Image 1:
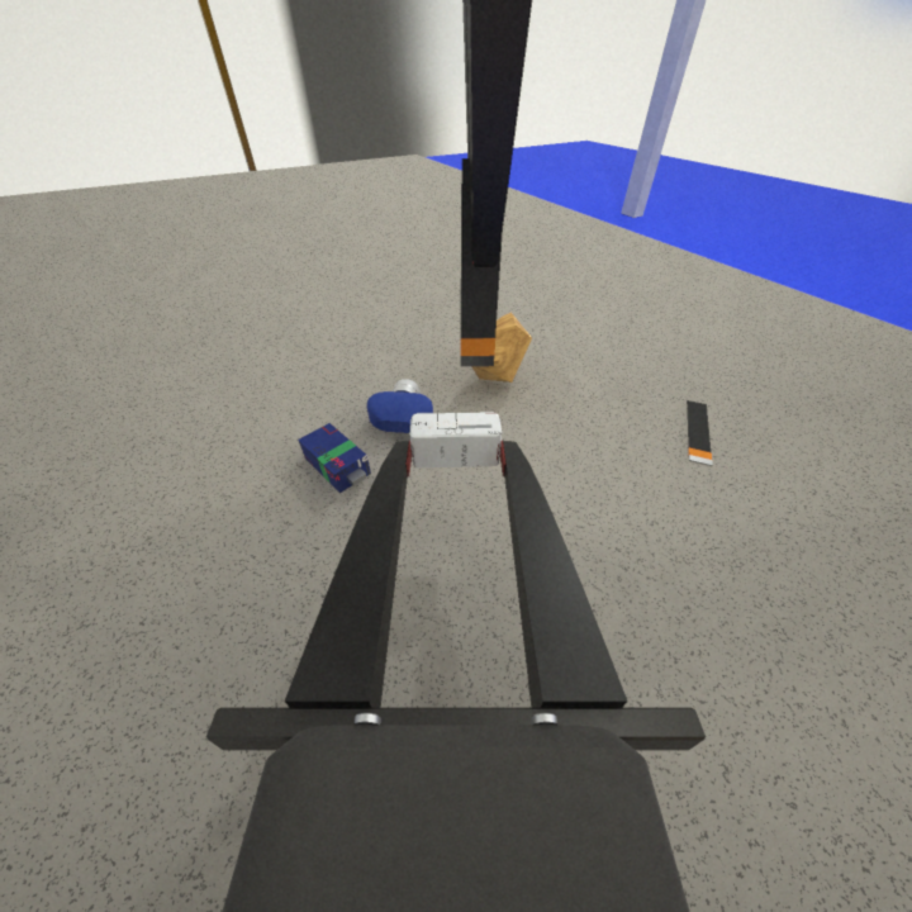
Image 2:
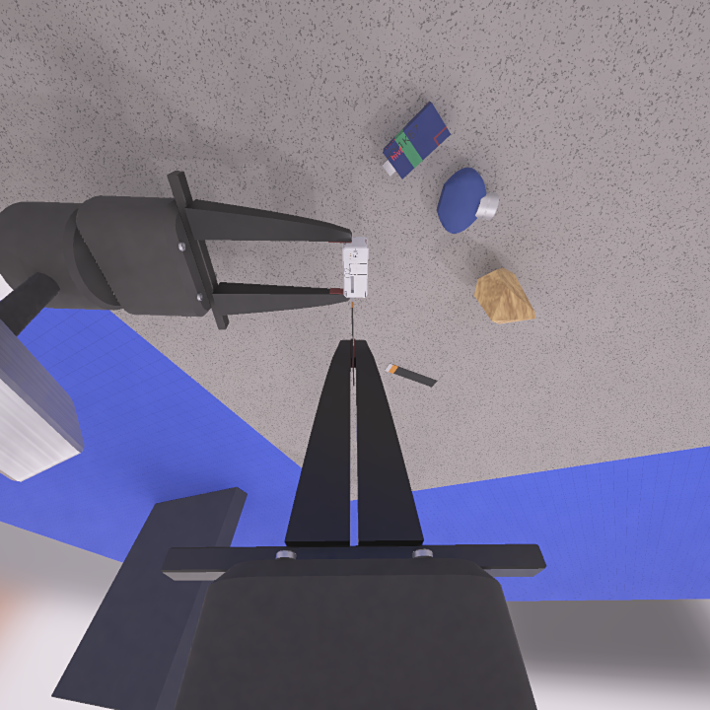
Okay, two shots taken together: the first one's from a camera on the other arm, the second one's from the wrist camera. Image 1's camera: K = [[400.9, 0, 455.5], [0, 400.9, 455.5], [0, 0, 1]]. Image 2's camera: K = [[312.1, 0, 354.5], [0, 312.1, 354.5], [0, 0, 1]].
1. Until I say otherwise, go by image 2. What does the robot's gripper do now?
It's lined up and straight, so slide it straight in.
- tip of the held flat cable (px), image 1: (476, 365)
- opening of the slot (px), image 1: (474, 426)
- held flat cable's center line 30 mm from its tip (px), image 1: (480, 273)
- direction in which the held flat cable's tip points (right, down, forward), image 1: [0.00, 0.77, 0.64]
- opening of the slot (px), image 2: (352, 284)
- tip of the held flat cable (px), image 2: (352, 306)
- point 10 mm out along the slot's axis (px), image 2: (352, 292)
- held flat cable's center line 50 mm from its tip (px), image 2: (353, 365)
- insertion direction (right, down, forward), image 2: [-0.01, -0.67, 0.74]
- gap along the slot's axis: 25.6 mm
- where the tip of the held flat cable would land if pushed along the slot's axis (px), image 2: (352, 284)
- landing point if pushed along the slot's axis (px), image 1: (474, 426)
